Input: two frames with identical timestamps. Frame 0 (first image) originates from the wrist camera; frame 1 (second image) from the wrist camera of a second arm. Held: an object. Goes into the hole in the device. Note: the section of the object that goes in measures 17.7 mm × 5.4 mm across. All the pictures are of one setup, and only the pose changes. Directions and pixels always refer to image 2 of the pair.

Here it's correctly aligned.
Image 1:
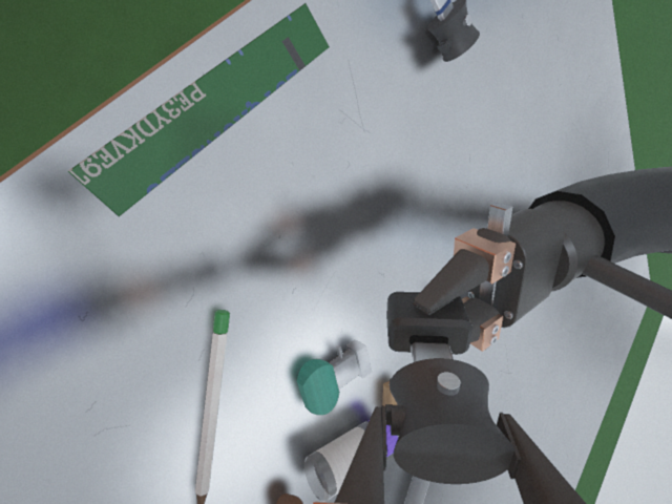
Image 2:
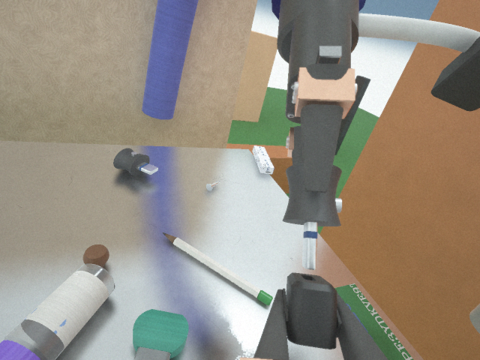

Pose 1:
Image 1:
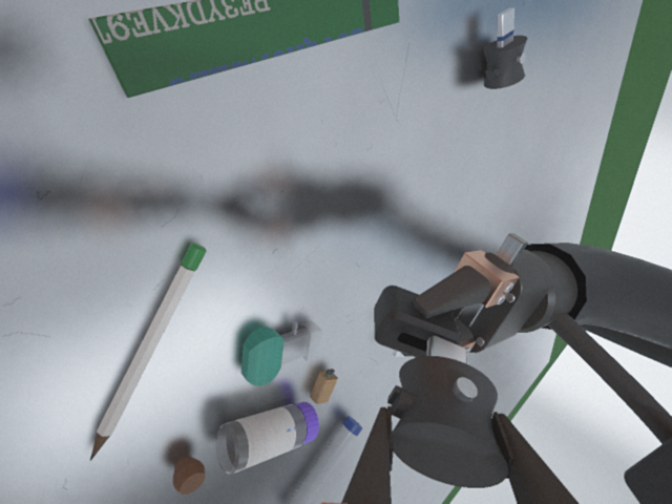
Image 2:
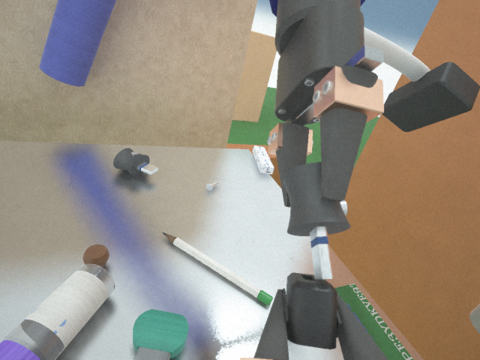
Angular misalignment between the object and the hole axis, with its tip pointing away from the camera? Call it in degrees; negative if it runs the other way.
-6.9

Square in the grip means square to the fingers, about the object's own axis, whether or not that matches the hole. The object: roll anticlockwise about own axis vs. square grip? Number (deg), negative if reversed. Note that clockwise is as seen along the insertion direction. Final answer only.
-18.8

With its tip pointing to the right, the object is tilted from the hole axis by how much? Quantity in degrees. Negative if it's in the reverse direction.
8.8

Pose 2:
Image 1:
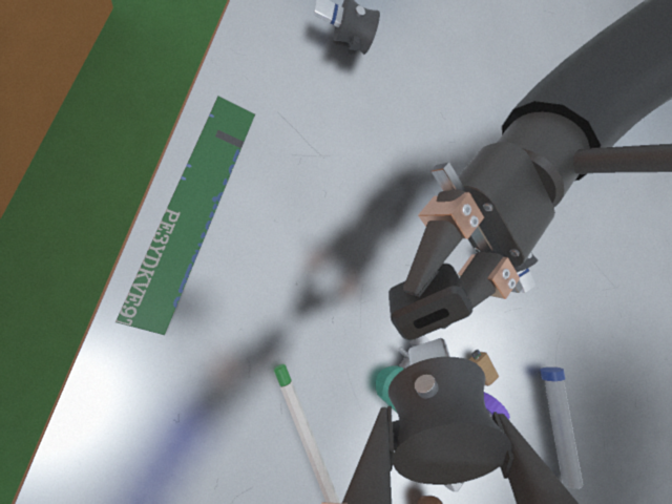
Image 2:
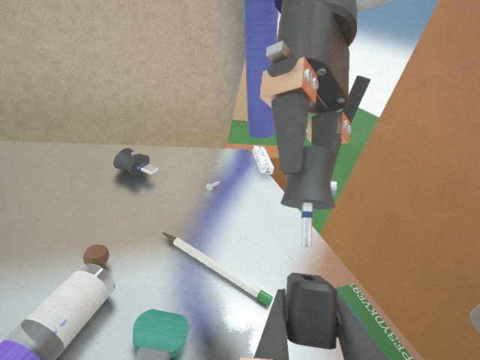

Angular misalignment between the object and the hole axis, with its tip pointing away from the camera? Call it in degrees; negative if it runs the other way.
0.0

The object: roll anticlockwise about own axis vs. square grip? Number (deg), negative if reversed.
27.9

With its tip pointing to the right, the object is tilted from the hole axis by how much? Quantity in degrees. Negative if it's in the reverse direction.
0.0

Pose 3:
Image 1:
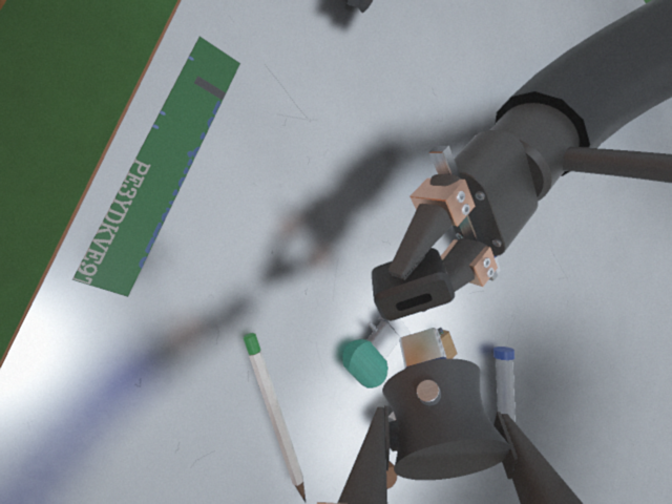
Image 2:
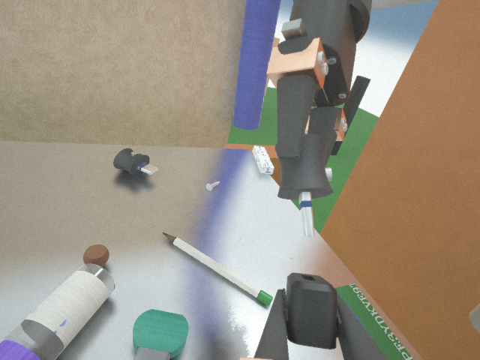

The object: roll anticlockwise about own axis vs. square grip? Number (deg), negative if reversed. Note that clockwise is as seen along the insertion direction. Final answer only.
21.6

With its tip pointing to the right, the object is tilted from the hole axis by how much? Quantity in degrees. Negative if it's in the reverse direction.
7.1

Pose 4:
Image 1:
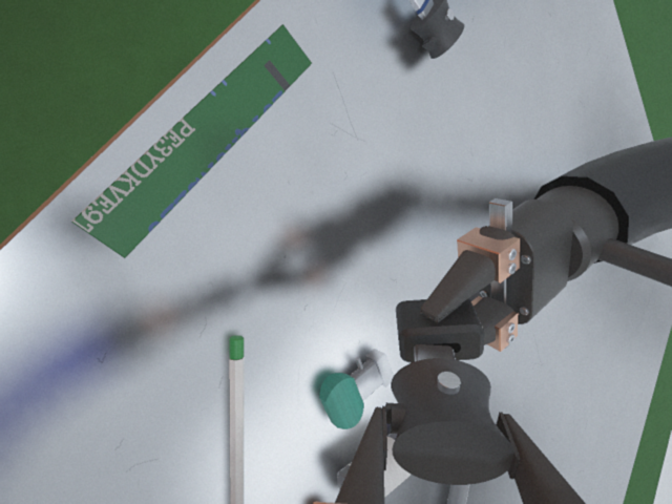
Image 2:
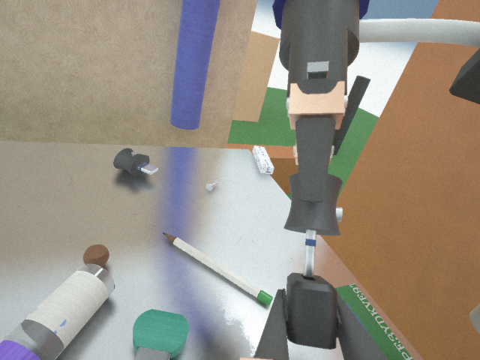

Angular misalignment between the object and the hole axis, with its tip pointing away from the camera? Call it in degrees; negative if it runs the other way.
-1.9

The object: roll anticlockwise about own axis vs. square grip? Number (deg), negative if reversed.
0.0

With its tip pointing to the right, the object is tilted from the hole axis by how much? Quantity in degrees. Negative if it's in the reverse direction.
-1.6
